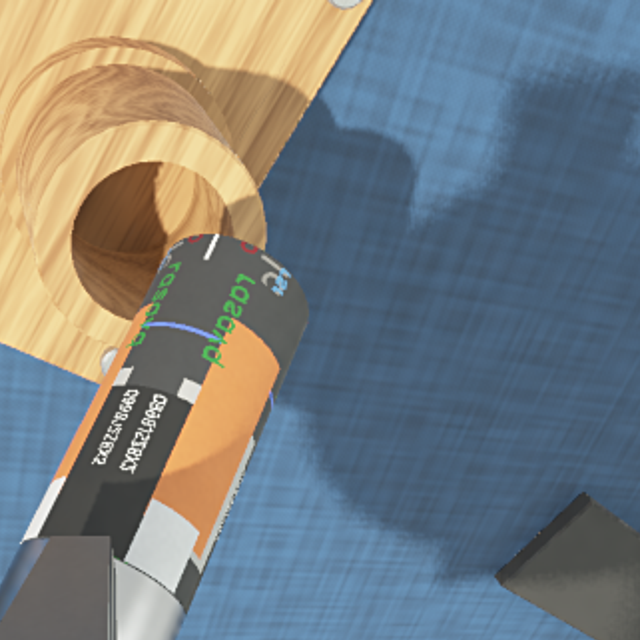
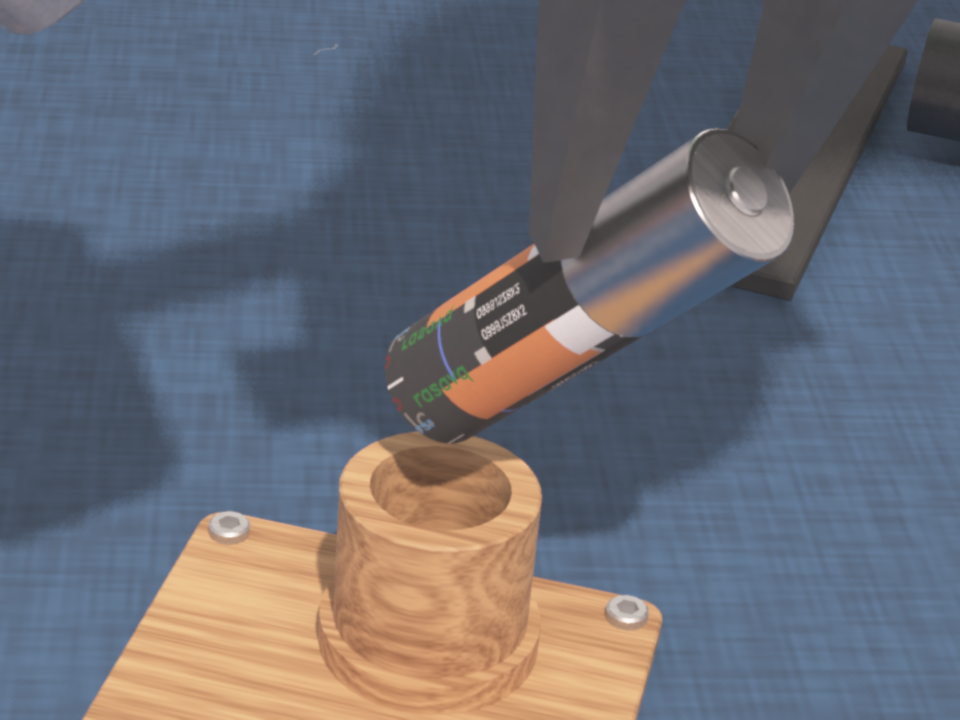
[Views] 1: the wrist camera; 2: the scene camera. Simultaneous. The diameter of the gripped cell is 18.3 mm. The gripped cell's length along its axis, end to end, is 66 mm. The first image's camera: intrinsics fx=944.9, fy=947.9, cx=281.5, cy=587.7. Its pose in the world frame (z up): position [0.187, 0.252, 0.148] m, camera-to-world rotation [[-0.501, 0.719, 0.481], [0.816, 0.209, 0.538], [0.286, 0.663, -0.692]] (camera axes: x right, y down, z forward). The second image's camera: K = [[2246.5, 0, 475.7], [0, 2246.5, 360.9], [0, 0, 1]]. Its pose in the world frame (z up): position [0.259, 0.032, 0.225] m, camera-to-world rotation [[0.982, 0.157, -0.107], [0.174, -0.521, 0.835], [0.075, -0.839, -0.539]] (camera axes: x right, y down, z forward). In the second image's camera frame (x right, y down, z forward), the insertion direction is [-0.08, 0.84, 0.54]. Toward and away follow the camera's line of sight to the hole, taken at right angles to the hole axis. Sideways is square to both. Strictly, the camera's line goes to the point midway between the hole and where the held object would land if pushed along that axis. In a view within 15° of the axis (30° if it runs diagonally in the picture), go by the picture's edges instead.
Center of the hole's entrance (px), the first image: (154, 246)
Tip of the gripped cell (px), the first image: (236, 291)
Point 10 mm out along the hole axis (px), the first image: (170, 281)
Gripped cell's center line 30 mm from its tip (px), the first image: (140, 503)
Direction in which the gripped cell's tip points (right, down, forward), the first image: [0.33, -0.87, 0.37]
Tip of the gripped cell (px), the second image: (435, 385)
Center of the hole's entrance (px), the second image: (440, 487)
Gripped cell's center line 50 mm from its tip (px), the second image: (663, 242)
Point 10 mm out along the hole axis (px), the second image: (445, 430)
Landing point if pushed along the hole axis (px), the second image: (429, 457)
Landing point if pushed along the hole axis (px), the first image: (211, 246)
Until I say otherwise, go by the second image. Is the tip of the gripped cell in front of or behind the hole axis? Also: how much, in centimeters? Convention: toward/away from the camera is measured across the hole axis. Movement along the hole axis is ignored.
Behind, 0.71 cm
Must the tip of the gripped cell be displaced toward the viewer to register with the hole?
Yes
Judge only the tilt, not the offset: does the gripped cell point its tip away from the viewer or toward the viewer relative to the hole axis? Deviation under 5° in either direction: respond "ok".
Away
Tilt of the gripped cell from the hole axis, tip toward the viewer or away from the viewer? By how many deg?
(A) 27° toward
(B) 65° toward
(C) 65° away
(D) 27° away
D
